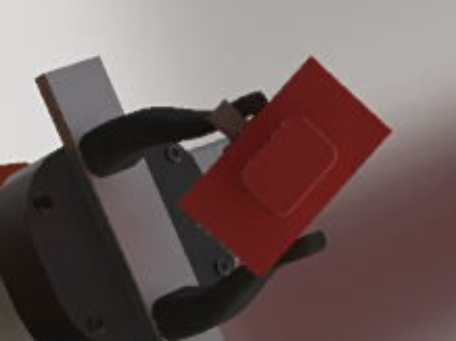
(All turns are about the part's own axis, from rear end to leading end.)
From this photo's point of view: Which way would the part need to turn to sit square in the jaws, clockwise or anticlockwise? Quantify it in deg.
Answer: Clockwise, 25 degrees
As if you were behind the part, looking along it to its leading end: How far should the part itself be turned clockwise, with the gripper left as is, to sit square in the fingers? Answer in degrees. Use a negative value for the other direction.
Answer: -25
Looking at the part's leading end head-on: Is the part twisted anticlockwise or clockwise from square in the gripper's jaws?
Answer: Anticlockwise
